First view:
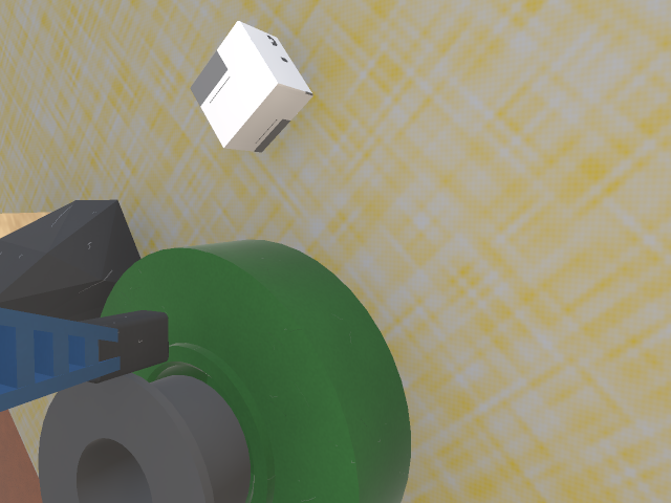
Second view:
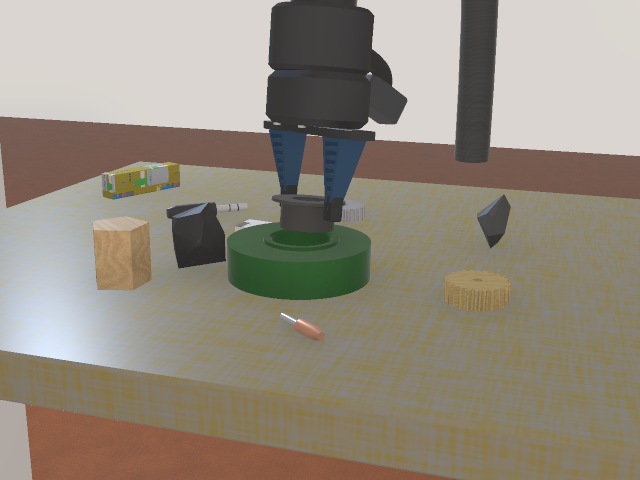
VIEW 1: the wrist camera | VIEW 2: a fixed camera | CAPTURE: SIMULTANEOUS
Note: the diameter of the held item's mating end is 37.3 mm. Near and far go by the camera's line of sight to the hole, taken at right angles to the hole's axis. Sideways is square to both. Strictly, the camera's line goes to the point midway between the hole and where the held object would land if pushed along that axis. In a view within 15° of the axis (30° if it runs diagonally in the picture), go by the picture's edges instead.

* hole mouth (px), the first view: [190, 445]
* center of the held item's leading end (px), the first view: [187, 452]
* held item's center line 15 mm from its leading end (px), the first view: [134, 483]
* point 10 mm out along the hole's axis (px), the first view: [156, 465]
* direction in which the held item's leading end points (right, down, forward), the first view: [0.46, -0.03, 0.89]
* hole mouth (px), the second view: [301, 236]
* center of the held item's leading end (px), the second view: [306, 228]
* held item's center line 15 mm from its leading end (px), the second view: [308, 206]
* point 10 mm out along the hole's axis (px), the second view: [301, 222]
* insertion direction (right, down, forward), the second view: [-0.01, 0.96, 0.28]
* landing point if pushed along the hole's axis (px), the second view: [306, 235]
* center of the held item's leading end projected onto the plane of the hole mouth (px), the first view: [204, 443]

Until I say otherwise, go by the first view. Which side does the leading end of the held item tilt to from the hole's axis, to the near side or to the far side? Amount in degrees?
8° to the far side

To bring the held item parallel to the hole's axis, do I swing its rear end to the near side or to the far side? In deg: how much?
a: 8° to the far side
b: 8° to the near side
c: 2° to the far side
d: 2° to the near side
a

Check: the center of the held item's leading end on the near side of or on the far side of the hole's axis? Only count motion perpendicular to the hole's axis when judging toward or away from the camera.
near side

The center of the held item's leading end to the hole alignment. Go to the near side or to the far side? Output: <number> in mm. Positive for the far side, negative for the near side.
5.7

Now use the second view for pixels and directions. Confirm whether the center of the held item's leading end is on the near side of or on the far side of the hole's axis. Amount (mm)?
4.5 mm to the far side

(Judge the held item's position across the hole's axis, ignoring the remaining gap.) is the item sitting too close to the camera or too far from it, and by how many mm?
too far from the camera, 4.5 mm
